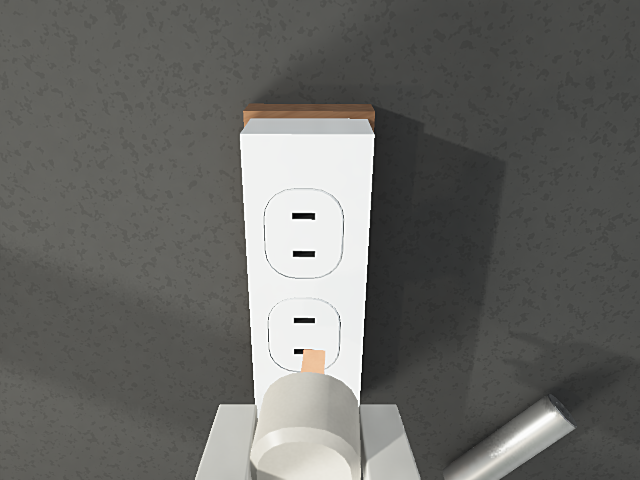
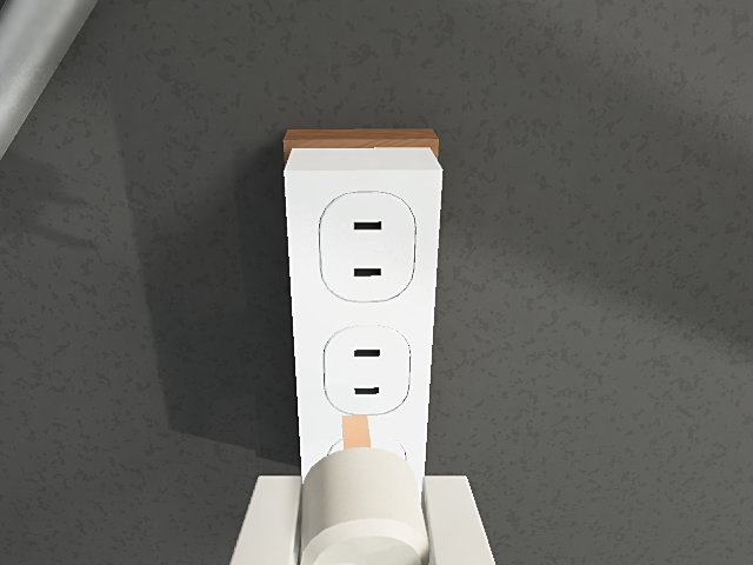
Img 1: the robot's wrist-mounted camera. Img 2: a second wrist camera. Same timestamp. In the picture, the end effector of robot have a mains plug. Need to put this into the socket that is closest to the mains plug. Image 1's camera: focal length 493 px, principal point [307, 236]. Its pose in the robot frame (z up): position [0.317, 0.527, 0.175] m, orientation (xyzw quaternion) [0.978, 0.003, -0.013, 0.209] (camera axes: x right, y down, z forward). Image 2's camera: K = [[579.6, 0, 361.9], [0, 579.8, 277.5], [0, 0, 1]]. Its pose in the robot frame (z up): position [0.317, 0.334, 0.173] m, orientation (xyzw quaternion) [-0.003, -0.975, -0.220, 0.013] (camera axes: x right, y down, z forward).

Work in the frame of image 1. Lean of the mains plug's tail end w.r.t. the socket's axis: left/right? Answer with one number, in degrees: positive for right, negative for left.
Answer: -3
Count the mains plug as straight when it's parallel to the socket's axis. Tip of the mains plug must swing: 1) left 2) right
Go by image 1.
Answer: 1
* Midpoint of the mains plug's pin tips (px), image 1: [314, 369]
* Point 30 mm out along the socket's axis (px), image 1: [300, 399]
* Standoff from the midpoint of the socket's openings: 21.8 mm
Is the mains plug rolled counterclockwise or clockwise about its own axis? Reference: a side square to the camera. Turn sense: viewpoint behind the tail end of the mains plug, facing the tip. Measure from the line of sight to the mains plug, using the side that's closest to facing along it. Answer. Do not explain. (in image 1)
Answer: Counterclockwise
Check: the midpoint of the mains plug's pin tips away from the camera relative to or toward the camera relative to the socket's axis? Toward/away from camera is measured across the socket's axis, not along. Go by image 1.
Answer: Toward
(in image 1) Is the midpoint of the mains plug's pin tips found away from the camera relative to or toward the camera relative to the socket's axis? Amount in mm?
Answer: Toward, 4.2 mm
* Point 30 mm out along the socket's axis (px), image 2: [371, 446]
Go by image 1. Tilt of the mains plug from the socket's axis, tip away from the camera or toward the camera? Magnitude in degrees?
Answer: Away, 1°
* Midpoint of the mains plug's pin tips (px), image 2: [354, 436]
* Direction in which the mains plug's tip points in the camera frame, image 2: [-0.07, -0.45, 0.89]
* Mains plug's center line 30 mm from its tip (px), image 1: [306, 449]
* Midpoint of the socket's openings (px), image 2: [366, 372]
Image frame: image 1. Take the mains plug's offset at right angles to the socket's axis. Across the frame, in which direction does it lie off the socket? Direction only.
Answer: right
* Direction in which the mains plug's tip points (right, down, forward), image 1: [0.07, -0.39, 0.92]
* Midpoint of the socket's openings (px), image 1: [304, 336]
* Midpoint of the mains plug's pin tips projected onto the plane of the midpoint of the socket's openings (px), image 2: [353, 384]
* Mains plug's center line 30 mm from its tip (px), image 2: [363, 538]
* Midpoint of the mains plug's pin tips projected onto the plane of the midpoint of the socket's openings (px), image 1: [315, 326]
